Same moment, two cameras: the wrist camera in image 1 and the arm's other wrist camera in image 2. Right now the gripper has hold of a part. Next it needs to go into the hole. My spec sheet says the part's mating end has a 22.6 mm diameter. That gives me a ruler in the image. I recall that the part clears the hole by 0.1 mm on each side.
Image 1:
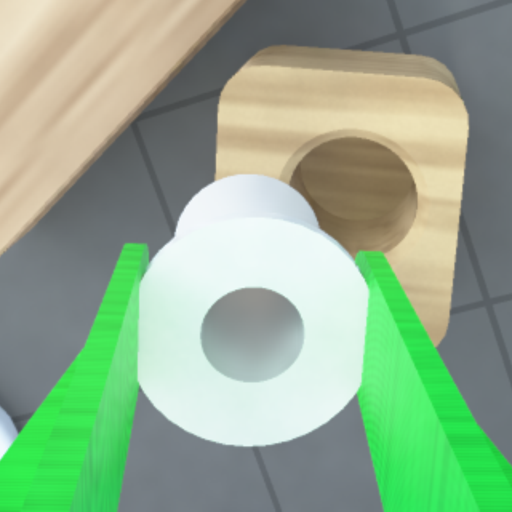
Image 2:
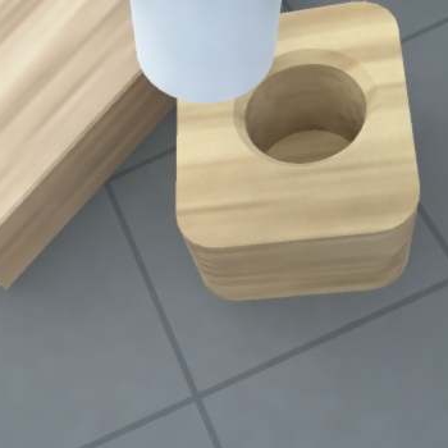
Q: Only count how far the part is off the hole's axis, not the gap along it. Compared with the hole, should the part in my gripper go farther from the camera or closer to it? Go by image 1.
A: It should go closer to the camera.
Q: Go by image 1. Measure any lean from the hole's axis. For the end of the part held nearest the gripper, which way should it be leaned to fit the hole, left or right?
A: left
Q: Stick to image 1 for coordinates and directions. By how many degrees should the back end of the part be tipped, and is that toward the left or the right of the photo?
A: 11°, toward the left.
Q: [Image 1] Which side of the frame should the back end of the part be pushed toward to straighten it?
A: Left
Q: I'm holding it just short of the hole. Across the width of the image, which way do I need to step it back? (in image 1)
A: To the right.
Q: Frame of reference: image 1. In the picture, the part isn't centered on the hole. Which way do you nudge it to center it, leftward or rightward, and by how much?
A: Rightward, 14.3 mm
